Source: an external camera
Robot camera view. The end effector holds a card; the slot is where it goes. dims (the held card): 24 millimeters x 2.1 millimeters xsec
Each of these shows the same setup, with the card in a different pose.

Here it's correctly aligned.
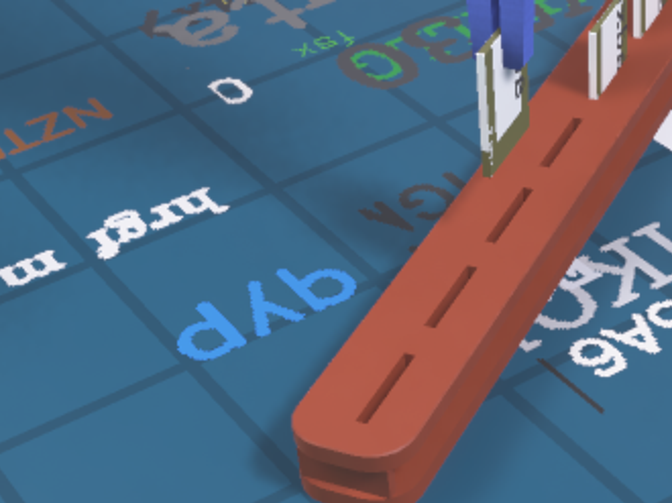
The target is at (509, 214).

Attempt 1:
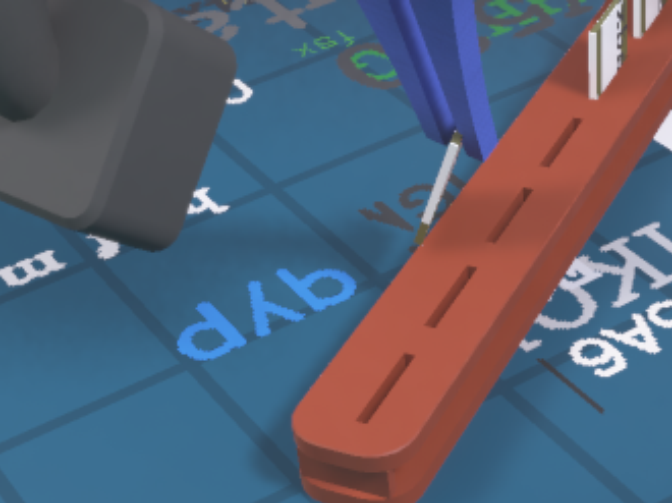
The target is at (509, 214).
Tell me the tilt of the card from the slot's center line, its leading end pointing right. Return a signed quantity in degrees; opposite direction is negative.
-19
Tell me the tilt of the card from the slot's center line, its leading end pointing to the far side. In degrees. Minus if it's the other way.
9
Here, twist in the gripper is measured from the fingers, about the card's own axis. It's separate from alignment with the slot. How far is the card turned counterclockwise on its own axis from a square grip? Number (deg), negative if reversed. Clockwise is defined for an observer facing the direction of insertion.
23
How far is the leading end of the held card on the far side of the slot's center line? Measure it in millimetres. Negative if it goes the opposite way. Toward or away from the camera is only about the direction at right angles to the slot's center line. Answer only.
-2
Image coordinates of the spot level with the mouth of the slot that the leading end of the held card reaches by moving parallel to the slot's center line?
(431, 225)

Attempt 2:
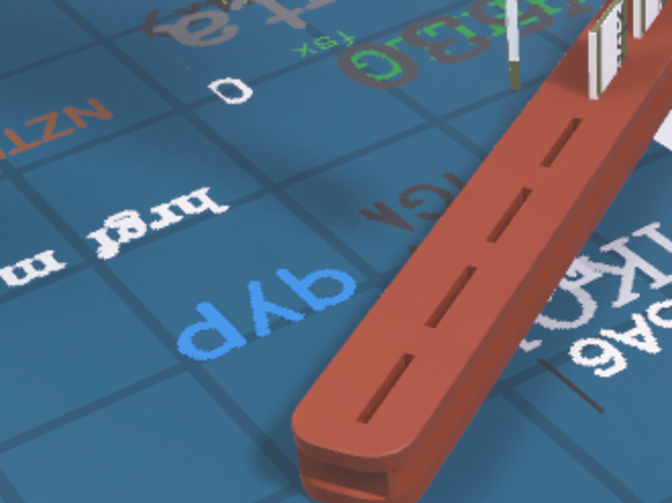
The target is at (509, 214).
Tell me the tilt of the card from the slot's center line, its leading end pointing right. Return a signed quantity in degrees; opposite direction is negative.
0
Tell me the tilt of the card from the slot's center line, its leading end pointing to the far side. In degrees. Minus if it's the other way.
0
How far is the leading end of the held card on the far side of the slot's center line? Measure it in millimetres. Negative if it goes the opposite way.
-1
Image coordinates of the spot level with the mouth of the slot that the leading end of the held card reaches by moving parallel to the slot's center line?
(519, 216)

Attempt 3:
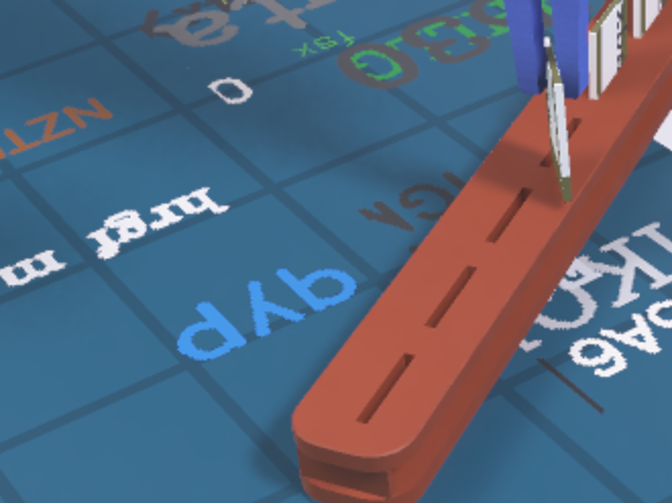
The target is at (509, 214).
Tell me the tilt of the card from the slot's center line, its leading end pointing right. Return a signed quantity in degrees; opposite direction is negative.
3
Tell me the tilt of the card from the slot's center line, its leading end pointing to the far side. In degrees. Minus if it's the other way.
-2
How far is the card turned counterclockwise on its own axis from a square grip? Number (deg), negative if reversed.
30
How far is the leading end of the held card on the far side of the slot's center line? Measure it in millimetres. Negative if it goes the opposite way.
12
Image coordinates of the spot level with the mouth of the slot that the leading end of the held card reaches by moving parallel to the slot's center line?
(561, 185)

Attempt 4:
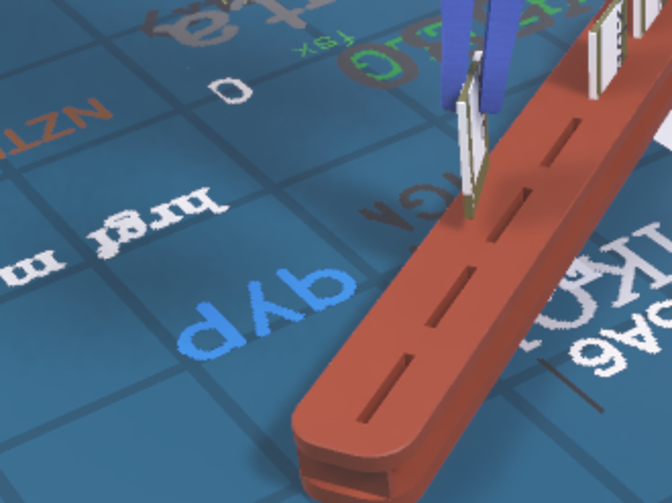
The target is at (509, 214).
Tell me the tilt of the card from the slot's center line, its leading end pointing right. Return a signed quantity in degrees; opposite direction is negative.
0
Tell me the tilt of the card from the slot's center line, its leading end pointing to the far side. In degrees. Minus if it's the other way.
0
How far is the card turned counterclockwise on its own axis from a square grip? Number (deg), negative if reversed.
-13
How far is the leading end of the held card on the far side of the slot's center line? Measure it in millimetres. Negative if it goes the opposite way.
5
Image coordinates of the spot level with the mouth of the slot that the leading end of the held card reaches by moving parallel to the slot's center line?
(478, 206)

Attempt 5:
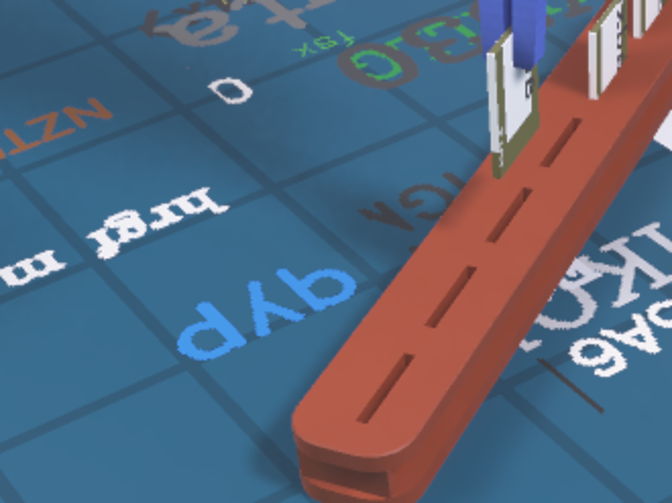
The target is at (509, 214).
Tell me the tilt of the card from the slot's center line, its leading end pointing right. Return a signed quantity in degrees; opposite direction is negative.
0
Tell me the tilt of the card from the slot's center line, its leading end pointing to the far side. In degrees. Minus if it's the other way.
0
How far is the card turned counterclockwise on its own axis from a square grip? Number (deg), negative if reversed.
0
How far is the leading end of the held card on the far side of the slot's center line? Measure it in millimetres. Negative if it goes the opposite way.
-4
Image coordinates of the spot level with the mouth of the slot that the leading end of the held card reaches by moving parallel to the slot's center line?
(519, 222)

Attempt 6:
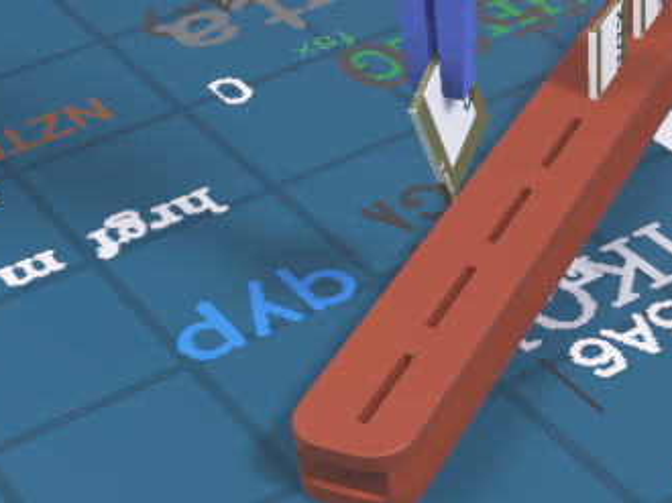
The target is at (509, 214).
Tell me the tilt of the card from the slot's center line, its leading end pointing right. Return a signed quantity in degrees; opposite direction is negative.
11
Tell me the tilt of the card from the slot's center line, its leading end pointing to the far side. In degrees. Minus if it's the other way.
19
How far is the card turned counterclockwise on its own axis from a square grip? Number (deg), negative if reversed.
0
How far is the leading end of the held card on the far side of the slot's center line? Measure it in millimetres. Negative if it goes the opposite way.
-19
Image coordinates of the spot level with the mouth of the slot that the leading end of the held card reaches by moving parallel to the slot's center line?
(474, 260)

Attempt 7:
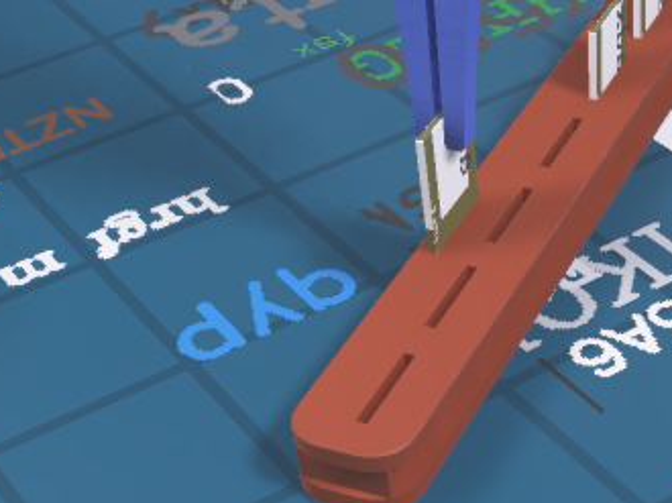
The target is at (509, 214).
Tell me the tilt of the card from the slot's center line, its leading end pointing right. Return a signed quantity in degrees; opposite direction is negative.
1
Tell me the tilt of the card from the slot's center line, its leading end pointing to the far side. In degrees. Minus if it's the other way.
2
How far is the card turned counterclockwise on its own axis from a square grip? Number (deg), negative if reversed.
0
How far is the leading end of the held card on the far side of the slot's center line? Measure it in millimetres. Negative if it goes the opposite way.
-4
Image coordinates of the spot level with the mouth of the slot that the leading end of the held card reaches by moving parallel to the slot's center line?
(454, 227)
